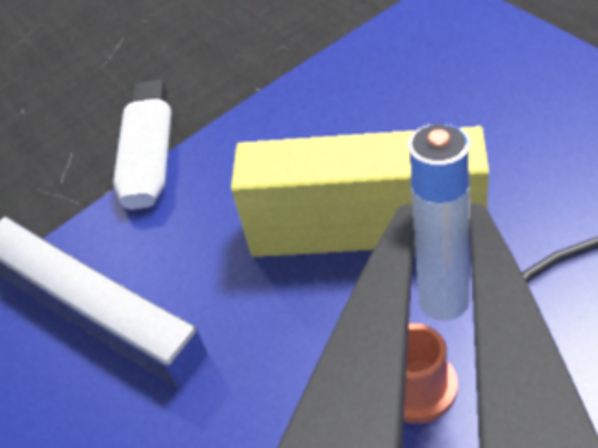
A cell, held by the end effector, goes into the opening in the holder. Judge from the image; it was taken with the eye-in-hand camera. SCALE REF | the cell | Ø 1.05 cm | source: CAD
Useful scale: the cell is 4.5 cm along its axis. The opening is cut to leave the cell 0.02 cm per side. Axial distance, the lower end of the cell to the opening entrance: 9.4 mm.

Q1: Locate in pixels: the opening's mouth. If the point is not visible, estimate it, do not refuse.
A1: [414, 349]
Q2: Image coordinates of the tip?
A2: [444, 301]
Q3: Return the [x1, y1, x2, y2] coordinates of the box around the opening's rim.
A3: [389, 328, 440, 371]
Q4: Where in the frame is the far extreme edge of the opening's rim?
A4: [413, 328]
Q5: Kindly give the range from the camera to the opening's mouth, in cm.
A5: 18.1 cm
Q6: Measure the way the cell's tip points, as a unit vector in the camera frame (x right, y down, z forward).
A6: [0.01, 0.75, 0.66]
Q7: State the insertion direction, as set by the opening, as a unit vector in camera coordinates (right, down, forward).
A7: [0.01, 0.71, 0.71]
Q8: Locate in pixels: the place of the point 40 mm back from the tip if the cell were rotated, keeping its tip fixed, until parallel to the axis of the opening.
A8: [439, 170]
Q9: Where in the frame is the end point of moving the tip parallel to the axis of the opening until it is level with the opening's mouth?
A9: [445, 326]
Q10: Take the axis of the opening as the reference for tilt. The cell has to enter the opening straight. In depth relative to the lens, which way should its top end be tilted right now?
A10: Toward the lens
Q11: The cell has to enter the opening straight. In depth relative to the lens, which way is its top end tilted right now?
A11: Away from the lens
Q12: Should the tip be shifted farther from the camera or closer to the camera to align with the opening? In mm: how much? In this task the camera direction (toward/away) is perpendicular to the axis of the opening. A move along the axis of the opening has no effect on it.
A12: closer, 5.5 mm
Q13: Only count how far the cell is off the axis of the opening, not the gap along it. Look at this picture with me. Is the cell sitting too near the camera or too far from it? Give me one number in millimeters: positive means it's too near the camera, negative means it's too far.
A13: -5.5 mm
